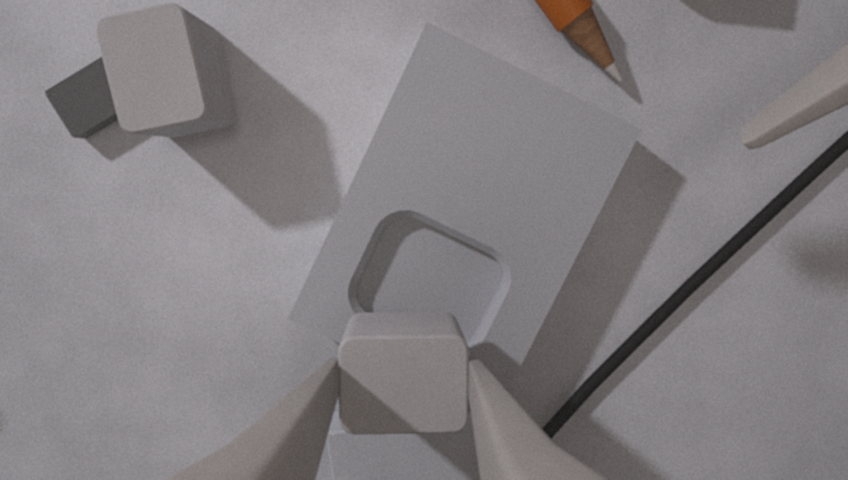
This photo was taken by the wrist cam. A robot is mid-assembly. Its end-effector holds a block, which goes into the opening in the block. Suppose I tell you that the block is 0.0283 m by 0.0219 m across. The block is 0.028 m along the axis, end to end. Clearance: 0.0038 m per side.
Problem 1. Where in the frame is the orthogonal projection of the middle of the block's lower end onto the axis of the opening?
(430, 293)
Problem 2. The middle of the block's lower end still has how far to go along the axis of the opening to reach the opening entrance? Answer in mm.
Hard to tell when looking along the axis: about 0 to 19 mm. A side view would settle it.
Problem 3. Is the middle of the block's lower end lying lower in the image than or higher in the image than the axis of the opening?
lower
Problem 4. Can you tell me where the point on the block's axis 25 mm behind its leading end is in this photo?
(403, 382)
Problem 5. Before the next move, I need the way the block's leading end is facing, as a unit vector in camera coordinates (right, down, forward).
[-0.04, -0.08, 1.00]
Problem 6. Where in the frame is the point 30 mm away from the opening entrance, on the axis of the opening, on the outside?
(432, 310)
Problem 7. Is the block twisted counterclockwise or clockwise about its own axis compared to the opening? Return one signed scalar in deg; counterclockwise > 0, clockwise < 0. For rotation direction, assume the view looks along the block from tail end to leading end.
26
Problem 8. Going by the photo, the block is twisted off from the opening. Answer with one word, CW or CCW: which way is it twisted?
CCW
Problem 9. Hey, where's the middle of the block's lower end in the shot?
(403, 353)
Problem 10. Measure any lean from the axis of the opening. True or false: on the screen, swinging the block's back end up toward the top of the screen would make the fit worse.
True
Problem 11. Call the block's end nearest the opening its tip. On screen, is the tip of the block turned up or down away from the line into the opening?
down
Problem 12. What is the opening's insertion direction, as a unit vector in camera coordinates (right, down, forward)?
[-0.01, -0.12, 0.99]
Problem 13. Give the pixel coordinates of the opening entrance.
(429, 285)
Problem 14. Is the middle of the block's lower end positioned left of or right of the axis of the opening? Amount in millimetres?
left, 7 mm
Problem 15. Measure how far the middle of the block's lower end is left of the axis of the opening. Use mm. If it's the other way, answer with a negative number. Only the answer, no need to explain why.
7
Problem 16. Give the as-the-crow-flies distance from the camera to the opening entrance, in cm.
18.2 cm
